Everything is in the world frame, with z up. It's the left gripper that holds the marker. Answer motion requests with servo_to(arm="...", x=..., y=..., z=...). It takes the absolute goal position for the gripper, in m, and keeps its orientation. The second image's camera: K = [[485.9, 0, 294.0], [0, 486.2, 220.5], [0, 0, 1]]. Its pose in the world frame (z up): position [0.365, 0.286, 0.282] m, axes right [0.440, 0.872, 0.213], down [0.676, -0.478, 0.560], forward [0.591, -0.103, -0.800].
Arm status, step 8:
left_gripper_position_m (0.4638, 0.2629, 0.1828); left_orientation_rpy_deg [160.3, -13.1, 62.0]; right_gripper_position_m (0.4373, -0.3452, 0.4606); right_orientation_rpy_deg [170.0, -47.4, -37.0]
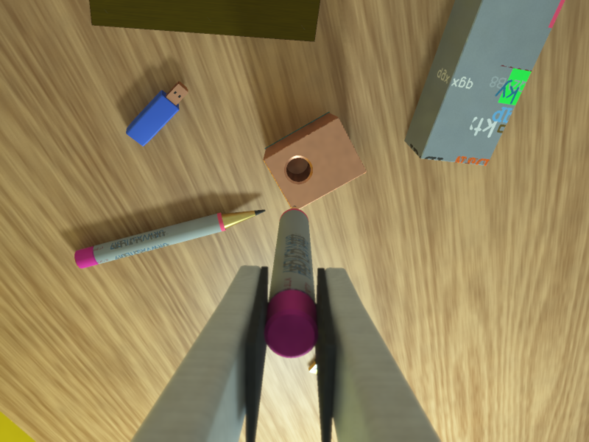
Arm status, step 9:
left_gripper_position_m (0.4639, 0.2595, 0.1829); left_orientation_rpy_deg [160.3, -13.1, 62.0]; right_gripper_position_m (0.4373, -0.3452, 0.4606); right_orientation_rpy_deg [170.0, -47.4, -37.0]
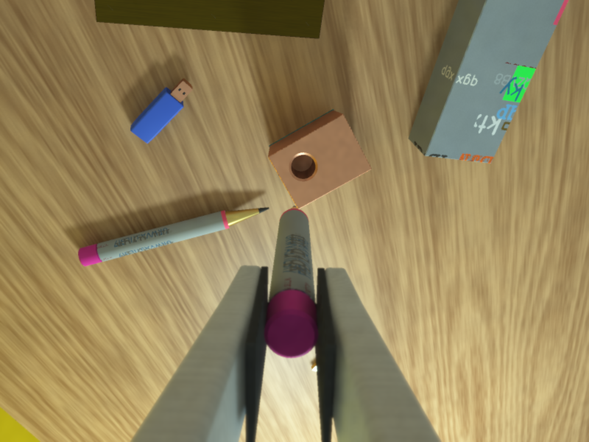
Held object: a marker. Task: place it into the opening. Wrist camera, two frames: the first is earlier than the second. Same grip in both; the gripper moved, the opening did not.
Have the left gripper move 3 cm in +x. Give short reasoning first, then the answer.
Now at (0.4639, 0.2595, 0.1829)
Move by (0.0300, 0.0000, 0.0000)
x: 0.4639 + 0.0300 = 0.4939
y: 0.2595 + 0.0000 = 0.2595
z: 0.1829 + 0.0000 = 0.1829
Answer: servo_to(arm="left", x=0.4939, y=0.2595, z=0.1829)
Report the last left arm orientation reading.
[160.3, -13.1, 62.0]
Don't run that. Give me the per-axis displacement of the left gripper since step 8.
(0.0001, -0.0034, 0.0001)
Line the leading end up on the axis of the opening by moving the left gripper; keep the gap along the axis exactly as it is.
servo_to(arm="left", x=0.4541, y=0.2727, z=0.1789)
